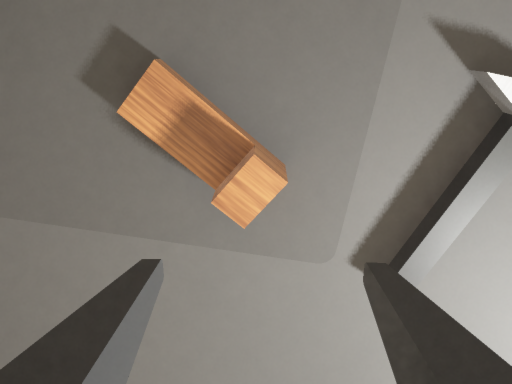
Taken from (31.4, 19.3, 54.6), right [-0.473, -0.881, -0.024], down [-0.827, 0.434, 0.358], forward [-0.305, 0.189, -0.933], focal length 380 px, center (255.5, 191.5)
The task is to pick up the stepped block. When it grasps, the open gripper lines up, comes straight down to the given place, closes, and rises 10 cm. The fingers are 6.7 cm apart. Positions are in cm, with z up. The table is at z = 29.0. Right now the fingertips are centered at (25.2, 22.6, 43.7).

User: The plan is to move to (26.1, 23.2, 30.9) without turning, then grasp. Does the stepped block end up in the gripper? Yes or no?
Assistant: No

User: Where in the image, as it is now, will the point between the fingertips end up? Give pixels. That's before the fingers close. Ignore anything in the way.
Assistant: (250, 153)
